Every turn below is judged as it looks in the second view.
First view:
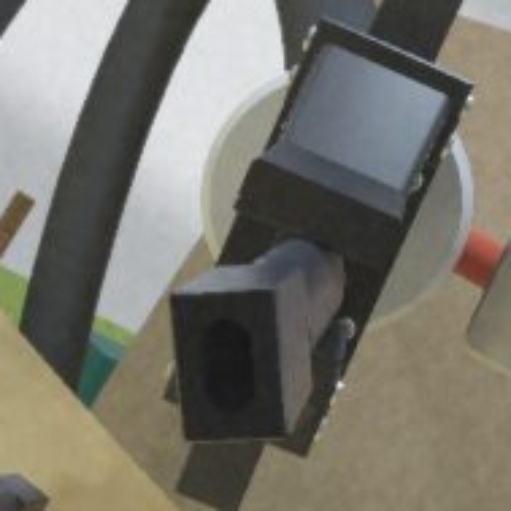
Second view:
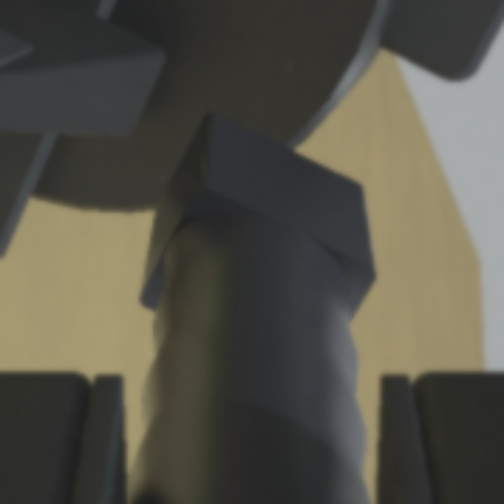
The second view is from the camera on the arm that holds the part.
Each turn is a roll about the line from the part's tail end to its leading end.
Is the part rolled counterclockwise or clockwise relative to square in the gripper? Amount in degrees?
27° clockwise
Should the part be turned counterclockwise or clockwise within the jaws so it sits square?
counterclockwise
